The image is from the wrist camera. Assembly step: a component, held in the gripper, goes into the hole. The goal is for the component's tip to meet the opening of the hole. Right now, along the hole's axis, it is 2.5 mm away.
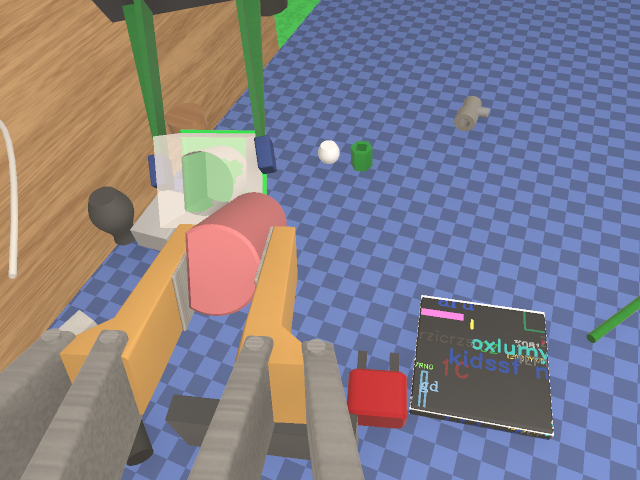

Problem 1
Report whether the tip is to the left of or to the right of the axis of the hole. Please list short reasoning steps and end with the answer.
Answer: Tip at (255, 223), hole at (201, 184)
Gap along the axis ≈ 2.5 mm
Pushed straight in, it lands at (256, 222)
Its miss has a component of 53.0 px right
Scale that way ≈ 2.04 px/mm
Offset = 53.0 / 2.04 = 26.0 mm
Answer: right

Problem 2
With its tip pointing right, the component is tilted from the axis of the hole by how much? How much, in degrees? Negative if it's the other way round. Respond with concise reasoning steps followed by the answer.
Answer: Tip at (255, 223)
50 mm back along its center line: (233, 248)
If it were straight, that would be at (229, 252)
The difference has a component of 5.1 px right
At about 2.58 px/mm, that's 5.1 / 2.58 = 2.0 mm
Its back end leans asin(2.0 / 50) = 2° that way, so its tip points left
Answer: -2

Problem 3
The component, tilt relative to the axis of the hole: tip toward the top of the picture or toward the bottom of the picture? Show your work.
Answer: Tip at (255, 223)
50 mm back along its center line: (233, 248)
If it were straight, that would be at (229, 252)
The difference has a component of 4.7 px toward the top of the picture
At about 2.52 px/mm, that's 4.7 / 2.52 = 1.9 mm
Its back end leans asin(1.9 / 50) = 2° that way, so its tip points toward the bottom of the picture
Answer: down

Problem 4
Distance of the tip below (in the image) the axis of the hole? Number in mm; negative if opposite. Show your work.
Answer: Tip at (255, 223), hole at (201, 184)
Gap along the axis ≈ 2.5 mm
Pushed straight in, it lands at (256, 222)
Its miss has a component of 37.5 px toward the bottom of the picture
Scale that way ≈ 2.04 px/mm
Offset = 37.5 / 2.04 = 18.4 mm
Answer: 18.4

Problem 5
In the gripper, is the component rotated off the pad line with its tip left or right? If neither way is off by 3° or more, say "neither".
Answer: neither
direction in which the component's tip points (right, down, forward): [0.03, -0.22, 0.97]
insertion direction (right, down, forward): [0.07, -0.26, 0.96]
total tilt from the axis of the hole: 3°
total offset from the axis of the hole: 31.8 mm
